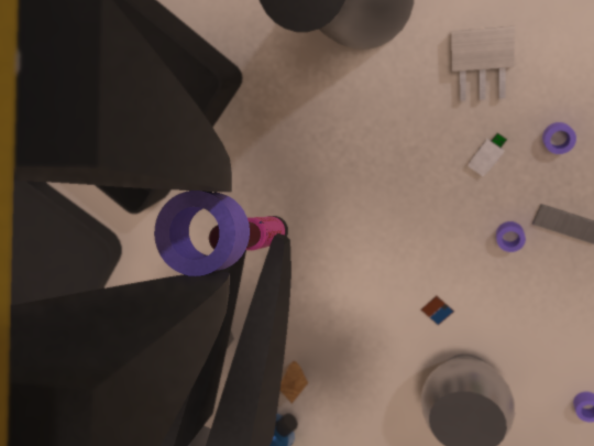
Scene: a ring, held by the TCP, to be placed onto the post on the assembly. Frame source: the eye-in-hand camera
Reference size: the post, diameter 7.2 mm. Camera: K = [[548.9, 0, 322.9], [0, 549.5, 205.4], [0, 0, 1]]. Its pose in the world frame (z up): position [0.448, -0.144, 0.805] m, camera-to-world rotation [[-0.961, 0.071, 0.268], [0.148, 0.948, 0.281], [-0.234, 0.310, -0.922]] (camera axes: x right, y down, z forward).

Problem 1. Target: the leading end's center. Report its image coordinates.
[212, 231]
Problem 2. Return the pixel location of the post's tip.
[221, 238]
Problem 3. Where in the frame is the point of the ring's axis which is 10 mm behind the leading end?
[195, 233]
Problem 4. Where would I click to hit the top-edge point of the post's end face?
[219, 227]
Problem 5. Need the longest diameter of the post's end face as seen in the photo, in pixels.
21
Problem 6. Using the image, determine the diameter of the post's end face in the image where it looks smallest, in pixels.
20
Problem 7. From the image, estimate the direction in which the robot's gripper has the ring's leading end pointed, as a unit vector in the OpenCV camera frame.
[0.16, 0.01, 0.99]
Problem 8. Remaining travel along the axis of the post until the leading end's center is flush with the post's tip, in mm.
6.3 mm
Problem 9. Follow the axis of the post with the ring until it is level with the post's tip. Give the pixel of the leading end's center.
[221, 230]
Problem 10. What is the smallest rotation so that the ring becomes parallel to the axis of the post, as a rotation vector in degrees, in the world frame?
[0, 0, 0]
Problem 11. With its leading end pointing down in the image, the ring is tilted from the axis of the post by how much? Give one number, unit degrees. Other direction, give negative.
+0.1
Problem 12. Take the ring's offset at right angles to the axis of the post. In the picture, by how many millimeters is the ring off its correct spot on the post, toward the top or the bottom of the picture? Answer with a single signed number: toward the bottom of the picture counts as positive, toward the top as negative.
-2.0 mm
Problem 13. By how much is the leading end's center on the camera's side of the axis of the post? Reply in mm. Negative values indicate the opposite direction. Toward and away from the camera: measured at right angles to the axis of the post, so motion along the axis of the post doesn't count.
+0.3
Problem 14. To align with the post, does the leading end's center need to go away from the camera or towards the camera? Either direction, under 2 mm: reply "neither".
neither
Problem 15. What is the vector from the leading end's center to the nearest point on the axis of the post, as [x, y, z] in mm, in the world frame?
[0.2, 1.9, 0.6]
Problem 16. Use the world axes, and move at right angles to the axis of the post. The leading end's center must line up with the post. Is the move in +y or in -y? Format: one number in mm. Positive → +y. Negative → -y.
+1.9
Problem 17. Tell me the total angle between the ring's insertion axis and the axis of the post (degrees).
0.1
